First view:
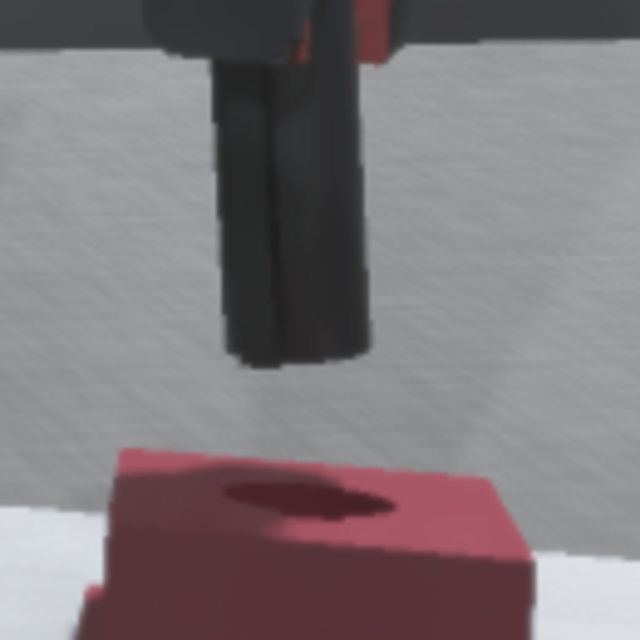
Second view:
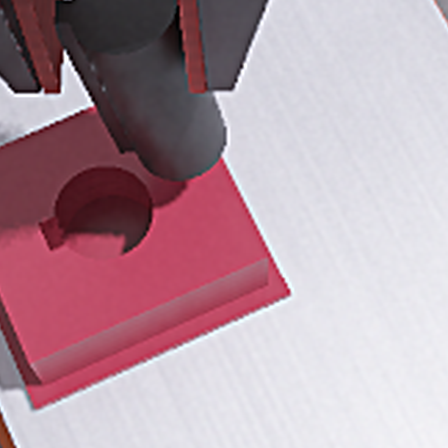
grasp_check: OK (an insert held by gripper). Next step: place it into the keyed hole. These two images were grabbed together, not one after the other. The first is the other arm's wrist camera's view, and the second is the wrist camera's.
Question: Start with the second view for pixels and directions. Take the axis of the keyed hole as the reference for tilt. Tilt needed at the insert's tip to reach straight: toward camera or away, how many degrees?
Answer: Away, 4°

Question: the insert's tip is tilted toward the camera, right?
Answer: yes

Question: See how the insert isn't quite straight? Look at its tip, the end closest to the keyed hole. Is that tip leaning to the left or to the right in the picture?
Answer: Right

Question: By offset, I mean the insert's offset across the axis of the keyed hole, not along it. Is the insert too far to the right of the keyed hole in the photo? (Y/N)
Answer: Y

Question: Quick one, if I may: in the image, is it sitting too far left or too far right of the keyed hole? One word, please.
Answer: right

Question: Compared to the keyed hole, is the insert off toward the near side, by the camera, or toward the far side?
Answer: Toward the far side, 3 mm.

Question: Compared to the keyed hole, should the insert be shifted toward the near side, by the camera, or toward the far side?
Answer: Toward the near side, 3 mm.

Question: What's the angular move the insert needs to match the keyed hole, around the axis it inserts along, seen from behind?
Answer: 25 degrees counterclockwise
